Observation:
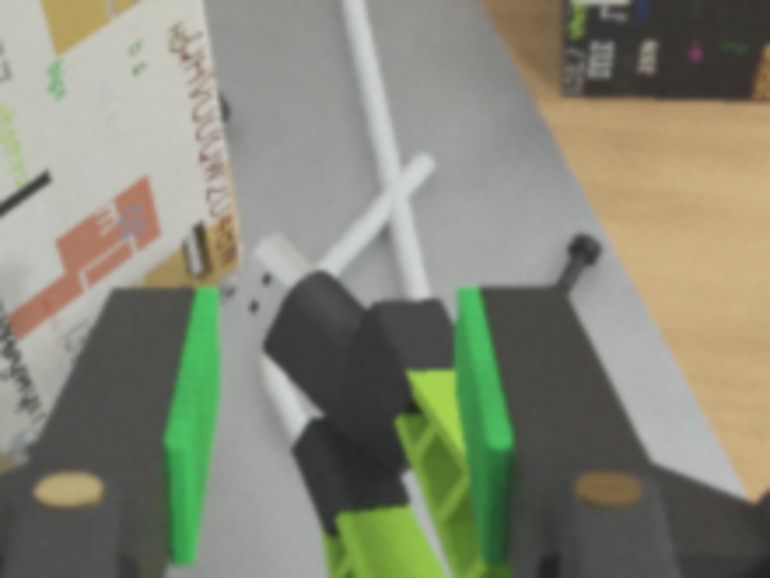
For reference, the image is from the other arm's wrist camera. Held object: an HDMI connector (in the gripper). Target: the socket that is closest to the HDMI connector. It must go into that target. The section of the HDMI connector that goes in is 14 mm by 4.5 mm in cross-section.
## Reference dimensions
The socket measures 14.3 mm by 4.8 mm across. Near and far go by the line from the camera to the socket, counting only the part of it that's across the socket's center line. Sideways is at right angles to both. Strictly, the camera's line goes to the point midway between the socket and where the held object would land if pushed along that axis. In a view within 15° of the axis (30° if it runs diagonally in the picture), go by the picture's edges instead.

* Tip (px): (251,268)
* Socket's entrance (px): (196,255)
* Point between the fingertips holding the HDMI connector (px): (362,376)
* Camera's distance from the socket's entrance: 25.5 cm
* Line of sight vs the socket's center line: 60°
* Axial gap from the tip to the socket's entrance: 12 mm
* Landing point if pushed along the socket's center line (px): (201,223)
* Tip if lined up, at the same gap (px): (245,299)
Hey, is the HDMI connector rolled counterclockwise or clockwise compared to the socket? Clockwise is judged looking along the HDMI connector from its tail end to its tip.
Clockwise
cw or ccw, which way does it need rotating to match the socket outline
ccw
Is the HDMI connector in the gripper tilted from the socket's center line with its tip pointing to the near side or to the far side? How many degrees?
Near side, 8°
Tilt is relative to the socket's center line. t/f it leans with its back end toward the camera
false
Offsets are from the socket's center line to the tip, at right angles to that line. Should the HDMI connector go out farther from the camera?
Yes
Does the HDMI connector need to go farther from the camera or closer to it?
Farther from the camera, by 5 mm.
